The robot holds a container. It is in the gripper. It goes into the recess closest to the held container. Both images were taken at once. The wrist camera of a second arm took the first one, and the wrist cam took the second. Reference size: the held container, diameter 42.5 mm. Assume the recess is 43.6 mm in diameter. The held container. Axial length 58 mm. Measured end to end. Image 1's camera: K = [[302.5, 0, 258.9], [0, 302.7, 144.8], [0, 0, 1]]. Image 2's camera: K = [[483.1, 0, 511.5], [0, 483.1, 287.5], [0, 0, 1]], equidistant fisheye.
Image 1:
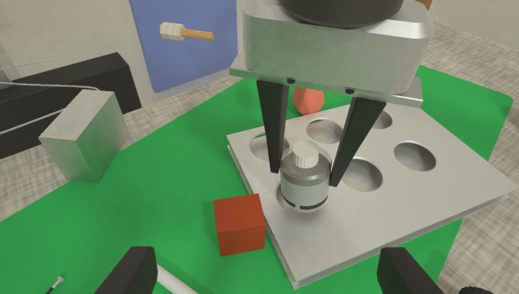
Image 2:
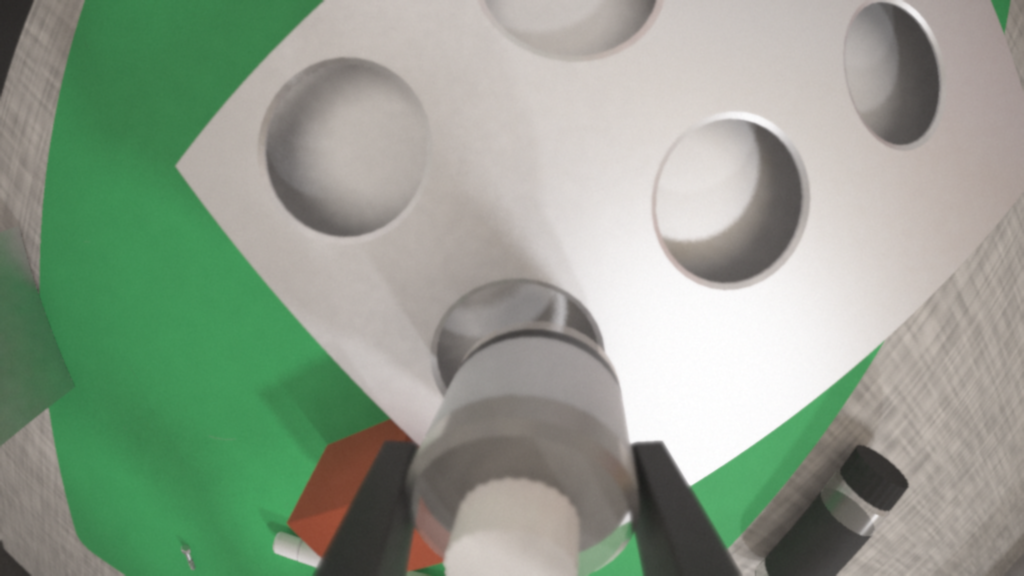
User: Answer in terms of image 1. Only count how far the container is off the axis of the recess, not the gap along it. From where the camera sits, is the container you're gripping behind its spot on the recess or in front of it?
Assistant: In front

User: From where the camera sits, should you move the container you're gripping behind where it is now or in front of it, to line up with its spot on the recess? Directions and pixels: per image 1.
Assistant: Behind

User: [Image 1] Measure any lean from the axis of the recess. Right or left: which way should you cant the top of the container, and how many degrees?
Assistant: Right, 7 degrees

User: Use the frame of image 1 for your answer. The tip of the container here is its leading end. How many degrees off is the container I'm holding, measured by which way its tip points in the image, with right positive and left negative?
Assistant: 7°

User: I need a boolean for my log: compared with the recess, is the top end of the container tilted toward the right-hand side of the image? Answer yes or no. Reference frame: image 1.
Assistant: no

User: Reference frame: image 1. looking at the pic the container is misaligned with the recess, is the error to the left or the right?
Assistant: to the right

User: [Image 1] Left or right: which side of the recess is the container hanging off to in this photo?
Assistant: right
